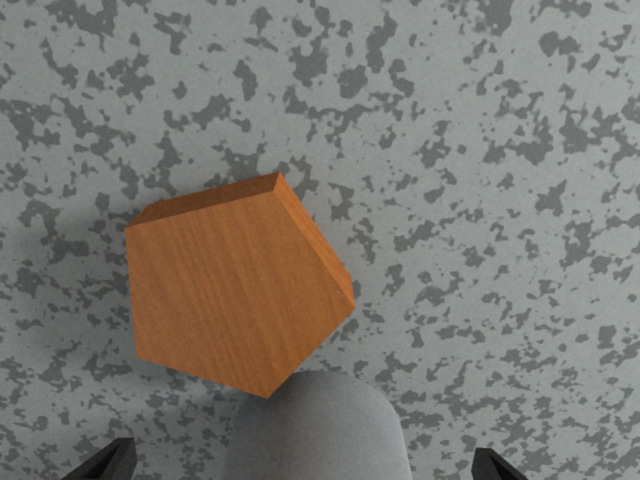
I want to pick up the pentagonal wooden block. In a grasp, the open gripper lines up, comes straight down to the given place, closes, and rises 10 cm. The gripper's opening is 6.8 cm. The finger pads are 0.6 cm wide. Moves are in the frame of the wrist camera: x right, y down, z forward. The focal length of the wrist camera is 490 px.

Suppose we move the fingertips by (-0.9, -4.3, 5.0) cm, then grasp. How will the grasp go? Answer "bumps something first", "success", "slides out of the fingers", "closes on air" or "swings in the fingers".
bumps something first
